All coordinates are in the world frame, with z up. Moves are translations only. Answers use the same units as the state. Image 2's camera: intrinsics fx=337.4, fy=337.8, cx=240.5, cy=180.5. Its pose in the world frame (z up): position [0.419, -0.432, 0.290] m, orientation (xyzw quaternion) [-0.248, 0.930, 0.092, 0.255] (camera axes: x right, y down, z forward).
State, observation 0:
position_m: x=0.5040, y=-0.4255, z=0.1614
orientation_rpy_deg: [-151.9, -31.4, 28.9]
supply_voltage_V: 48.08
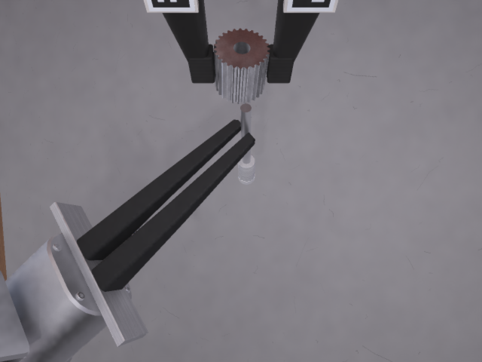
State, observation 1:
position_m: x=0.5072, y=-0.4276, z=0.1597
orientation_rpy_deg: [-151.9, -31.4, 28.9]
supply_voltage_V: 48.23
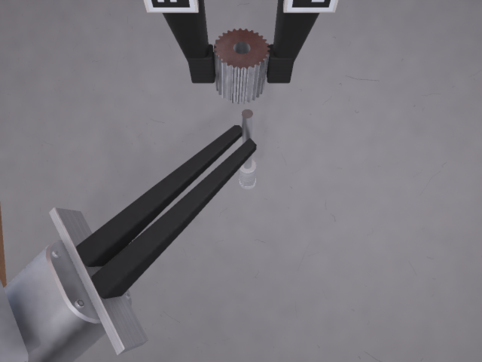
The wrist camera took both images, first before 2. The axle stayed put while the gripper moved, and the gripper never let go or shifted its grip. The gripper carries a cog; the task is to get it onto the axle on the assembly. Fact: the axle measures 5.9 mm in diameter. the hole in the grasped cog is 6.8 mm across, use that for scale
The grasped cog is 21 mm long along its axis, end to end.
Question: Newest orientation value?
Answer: [-151.9, -31.4, 28.9]
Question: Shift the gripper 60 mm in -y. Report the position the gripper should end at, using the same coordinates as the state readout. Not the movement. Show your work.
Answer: Now at x=0.5072, y=-0.4276, z=0.1597
Move by x=0.0000, y=-0.0600, z=0.0000
x: 0.5072 + 0.0000 = 0.5072
y: -0.4276 - 0.0600 = -0.4876
z: 0.1597 + 0.0000 = 0.1597
Answer: x=0.5072, y=-0.4876, z=0.1597
